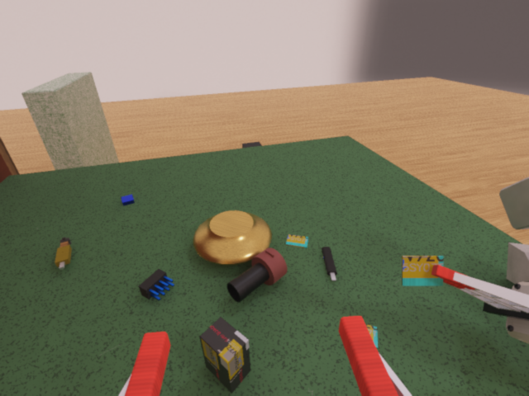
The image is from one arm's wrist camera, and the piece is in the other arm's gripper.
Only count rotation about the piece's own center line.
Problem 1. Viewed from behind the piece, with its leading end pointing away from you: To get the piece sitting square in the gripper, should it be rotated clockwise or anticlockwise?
clockwise
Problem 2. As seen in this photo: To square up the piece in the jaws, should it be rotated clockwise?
no
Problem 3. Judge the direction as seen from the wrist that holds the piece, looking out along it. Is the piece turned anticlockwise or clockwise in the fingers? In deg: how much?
18° anticlockwise
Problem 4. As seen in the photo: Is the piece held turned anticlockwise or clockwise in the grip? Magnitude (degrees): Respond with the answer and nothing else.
18° clockwise
